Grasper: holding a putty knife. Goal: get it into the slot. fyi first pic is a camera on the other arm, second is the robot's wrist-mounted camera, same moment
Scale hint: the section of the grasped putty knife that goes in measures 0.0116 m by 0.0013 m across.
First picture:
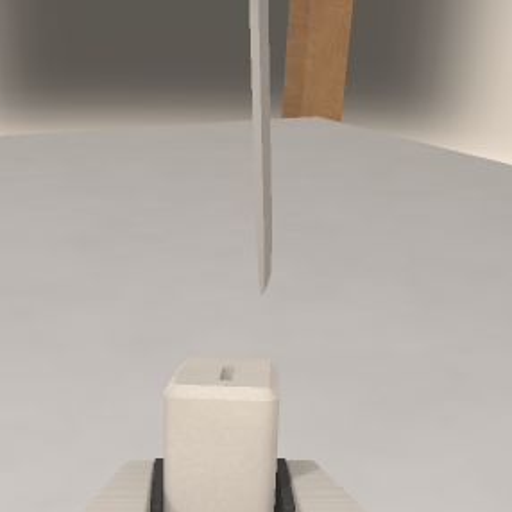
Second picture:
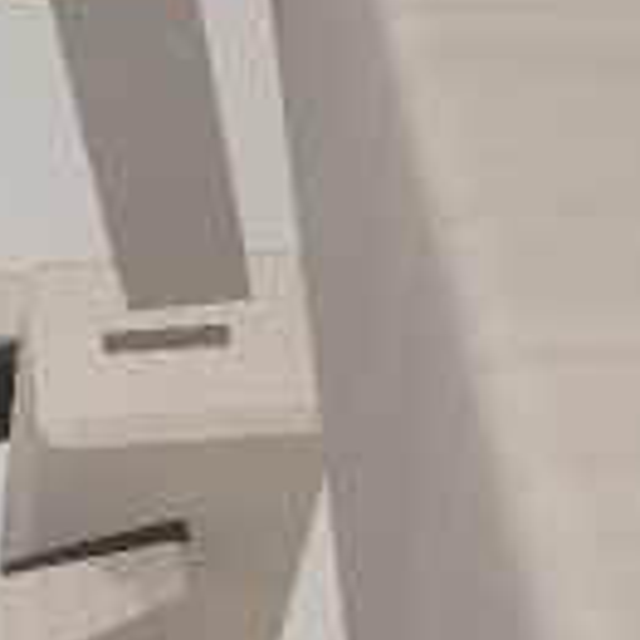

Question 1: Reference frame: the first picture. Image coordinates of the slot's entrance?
(227, 372)
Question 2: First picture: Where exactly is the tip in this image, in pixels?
(265, 284)
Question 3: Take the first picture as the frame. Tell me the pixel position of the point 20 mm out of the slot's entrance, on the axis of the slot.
(230, 258)
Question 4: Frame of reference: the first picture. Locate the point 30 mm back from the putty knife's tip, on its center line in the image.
(261, 91)
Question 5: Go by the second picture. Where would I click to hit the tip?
(189, 302)
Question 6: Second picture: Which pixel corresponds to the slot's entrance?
(166, 339)
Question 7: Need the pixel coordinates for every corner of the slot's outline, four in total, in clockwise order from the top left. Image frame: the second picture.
(101, 332), (228, 324), (232, 345), (104, 354)
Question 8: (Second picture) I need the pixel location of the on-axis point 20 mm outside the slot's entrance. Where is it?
(187, 216)
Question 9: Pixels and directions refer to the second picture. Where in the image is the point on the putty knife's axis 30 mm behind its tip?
(142, 84)
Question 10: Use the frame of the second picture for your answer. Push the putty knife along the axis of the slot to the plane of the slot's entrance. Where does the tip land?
(172, 398)
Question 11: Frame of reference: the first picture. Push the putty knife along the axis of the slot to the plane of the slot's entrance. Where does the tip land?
(261, 374)
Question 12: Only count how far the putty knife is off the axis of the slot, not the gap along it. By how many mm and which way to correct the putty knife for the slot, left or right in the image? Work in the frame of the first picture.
6.3 mm left
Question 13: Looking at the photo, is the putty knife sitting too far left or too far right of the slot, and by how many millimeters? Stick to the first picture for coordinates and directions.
Too far right, 6.3 mm
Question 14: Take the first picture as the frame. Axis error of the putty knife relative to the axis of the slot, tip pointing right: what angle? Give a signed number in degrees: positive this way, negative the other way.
4
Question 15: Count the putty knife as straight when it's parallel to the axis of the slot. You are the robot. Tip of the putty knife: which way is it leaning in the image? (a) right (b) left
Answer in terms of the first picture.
a
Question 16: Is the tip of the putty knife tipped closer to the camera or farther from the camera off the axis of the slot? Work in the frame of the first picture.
Farther
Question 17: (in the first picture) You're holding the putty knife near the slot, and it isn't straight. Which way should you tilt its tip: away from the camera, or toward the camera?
toward
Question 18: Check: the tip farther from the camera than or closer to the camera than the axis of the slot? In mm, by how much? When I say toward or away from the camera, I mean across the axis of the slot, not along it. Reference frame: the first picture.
Closer, 0.5 mm
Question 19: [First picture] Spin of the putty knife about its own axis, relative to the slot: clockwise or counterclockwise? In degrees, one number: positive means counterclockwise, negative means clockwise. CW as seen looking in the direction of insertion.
-6
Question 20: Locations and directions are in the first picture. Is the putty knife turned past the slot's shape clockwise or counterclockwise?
clockwise
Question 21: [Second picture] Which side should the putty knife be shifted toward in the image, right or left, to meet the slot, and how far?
Left, 1.5 mm
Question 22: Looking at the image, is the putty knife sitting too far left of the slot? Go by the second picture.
No
